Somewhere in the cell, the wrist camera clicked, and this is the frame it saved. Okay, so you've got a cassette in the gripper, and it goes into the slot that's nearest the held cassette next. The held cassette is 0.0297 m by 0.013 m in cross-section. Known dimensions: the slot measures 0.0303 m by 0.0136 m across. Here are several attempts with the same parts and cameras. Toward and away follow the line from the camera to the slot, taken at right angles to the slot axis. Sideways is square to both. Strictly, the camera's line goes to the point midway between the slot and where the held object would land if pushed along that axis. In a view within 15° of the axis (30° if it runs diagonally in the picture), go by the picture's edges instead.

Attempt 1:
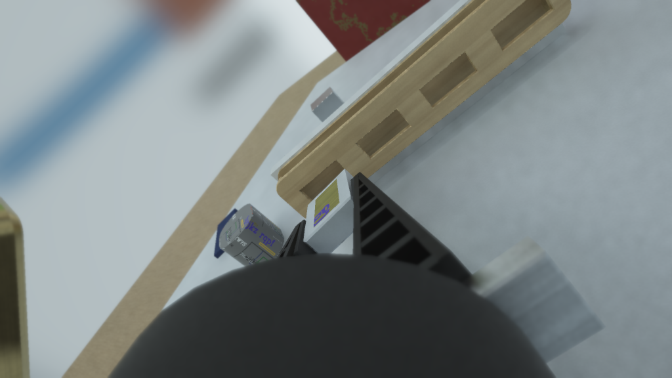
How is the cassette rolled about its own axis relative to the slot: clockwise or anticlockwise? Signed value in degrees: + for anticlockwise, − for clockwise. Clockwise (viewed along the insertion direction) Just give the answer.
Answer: 4
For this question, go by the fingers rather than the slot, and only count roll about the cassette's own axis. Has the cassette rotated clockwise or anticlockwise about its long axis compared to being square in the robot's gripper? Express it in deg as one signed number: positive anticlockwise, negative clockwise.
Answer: 4
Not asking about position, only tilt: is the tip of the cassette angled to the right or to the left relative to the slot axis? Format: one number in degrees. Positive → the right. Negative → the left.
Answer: 2
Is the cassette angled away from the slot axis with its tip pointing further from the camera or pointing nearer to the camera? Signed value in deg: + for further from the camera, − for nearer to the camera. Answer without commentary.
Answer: 11
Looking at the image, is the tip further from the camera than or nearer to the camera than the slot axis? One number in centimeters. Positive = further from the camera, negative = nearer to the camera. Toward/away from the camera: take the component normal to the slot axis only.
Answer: -0.37
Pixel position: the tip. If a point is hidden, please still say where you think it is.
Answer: [334, 194]
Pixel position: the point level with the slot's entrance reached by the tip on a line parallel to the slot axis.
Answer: [331, 176]

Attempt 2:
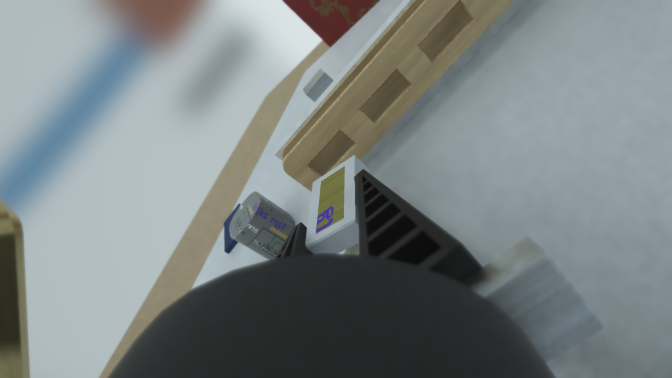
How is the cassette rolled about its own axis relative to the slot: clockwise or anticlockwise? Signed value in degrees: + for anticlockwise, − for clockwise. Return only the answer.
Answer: -6
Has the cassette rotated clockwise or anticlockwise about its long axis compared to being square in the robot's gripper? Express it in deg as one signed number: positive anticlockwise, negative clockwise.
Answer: 0
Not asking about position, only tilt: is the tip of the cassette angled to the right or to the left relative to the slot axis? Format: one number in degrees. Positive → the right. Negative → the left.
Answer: 13
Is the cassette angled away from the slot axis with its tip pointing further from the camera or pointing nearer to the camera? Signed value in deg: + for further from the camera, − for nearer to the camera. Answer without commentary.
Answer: -9
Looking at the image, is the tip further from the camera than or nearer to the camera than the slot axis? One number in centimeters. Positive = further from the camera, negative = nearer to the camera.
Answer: 0.19
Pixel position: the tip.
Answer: [340, 175]
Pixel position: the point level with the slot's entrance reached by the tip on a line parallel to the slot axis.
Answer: [334, 157]

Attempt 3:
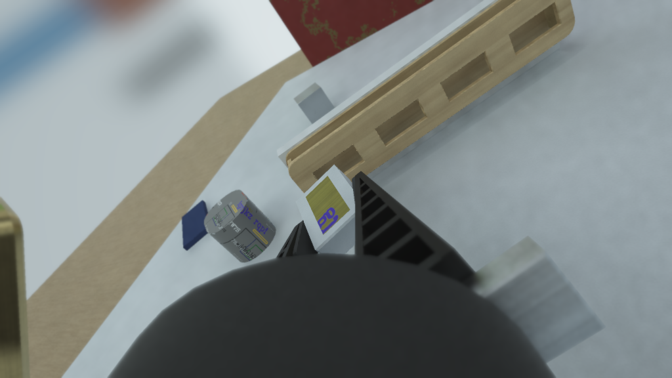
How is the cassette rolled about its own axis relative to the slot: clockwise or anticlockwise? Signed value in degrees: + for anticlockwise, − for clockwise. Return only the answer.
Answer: 8
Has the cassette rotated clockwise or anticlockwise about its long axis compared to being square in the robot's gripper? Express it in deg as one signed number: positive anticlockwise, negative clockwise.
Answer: 0
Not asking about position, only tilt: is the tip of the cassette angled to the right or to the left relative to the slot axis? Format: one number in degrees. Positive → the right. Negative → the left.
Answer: -4
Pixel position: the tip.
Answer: [322, 189]
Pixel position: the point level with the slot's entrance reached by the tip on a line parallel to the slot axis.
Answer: [315, 173]

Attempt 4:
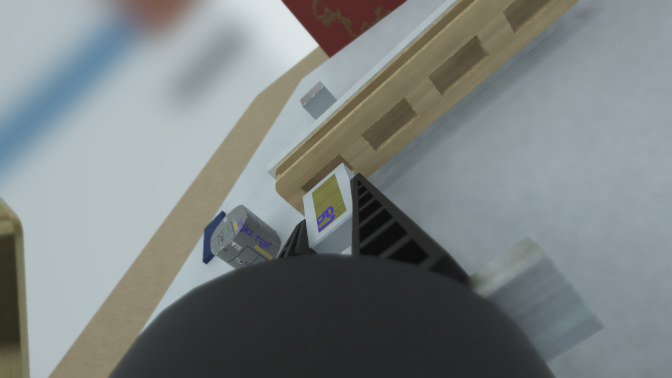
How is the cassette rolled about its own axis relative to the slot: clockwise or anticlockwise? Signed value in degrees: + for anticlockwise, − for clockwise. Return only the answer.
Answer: 0
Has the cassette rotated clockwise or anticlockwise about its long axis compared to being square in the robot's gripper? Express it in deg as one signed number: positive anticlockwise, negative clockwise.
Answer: 0
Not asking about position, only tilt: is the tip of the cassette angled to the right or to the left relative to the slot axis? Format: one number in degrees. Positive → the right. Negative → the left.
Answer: 0
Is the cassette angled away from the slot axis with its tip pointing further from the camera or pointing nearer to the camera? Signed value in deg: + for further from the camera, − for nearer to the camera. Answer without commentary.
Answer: 0
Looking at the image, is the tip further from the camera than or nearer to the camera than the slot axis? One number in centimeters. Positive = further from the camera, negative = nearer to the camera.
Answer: 0.00
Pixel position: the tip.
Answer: [329, 186]
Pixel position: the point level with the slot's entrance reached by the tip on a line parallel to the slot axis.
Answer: [327, 179]

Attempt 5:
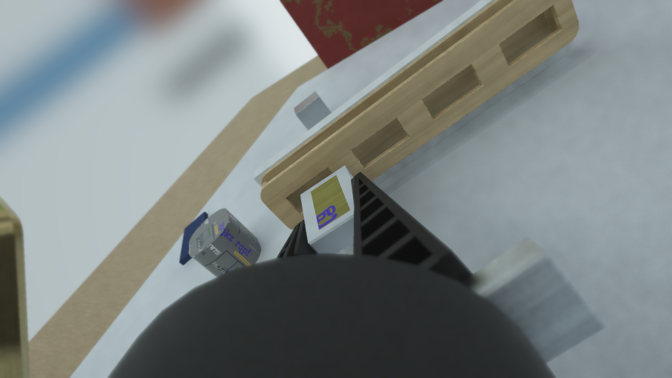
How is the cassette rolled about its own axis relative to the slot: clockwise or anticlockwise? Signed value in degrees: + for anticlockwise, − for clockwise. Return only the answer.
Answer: -3
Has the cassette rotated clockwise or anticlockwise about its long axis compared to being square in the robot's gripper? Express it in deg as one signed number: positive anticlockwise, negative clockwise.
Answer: -9
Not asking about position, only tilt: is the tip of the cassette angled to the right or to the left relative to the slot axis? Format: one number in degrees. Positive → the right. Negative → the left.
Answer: -2
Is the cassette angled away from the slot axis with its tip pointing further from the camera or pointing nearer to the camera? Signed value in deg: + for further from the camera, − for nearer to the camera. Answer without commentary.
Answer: 0
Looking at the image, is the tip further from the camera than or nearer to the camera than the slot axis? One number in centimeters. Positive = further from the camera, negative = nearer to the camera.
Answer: -0.34
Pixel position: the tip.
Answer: [328, 187]
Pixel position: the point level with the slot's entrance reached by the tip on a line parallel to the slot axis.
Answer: [327, 183]

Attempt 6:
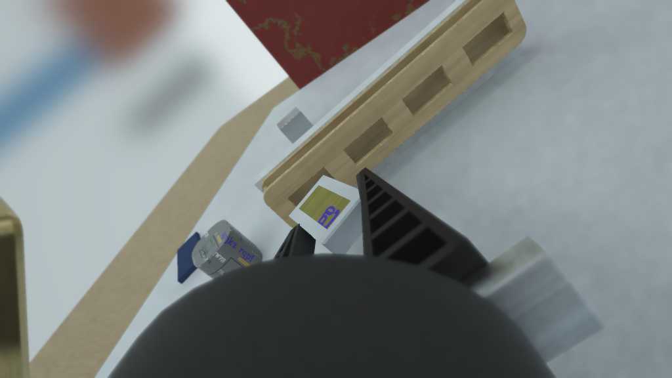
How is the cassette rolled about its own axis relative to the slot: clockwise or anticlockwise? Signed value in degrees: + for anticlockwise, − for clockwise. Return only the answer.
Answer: 3
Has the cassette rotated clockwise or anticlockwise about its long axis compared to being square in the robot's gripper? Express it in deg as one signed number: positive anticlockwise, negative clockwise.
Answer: 0
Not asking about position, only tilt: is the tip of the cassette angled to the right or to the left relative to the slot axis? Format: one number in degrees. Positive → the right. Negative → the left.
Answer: -14
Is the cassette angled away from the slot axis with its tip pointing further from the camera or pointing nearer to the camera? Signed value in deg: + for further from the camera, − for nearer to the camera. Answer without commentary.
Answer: 6
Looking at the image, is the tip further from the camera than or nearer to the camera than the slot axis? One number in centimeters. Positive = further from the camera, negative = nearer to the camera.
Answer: -0.48
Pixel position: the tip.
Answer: [313, 201]
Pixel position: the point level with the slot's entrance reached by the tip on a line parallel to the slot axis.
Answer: [306, 185]

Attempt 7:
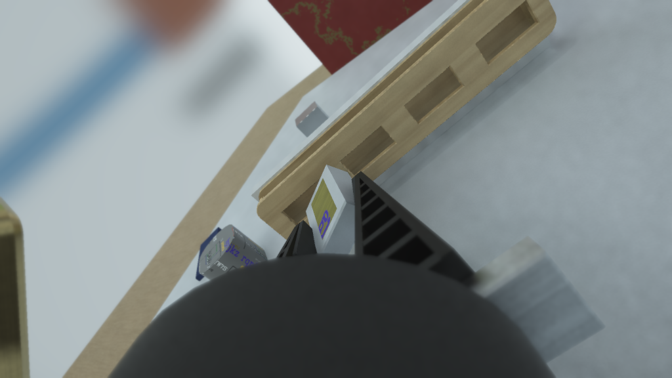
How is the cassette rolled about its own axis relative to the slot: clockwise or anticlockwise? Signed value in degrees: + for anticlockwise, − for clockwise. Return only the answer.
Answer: 24
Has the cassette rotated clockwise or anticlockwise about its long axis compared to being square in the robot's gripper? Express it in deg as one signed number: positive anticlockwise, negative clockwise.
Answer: 24
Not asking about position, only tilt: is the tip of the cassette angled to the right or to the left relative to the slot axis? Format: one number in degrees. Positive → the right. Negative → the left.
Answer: -5
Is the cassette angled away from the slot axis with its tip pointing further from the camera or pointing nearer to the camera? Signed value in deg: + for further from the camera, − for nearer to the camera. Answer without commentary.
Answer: 3
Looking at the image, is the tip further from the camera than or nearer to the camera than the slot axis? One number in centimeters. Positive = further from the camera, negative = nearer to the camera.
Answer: -1.05
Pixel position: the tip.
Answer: [326, 191]
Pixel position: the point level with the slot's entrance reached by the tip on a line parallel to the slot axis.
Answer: [324, 185]

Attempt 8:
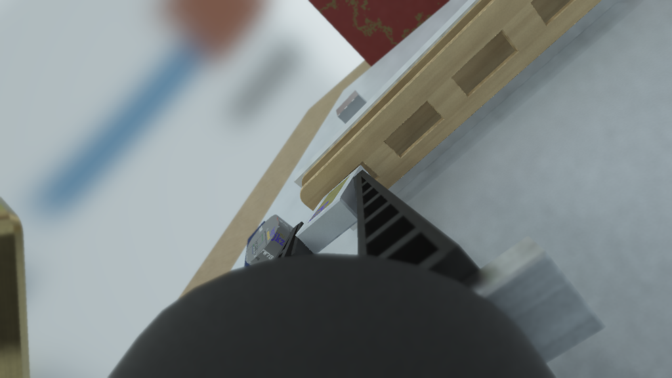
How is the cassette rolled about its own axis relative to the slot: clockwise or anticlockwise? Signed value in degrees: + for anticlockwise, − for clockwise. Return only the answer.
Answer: 0
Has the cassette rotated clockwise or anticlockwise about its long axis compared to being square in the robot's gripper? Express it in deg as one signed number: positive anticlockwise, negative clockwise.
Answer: 2
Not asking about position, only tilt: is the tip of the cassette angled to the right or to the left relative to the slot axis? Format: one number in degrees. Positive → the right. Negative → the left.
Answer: 15
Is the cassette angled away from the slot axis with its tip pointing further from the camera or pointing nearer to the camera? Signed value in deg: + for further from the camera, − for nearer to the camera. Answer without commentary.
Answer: 7
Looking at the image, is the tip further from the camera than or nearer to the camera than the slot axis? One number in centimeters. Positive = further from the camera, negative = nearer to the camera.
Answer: -0.16
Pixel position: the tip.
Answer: [349, 189]
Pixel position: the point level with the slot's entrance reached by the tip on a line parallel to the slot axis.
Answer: [349, 185]
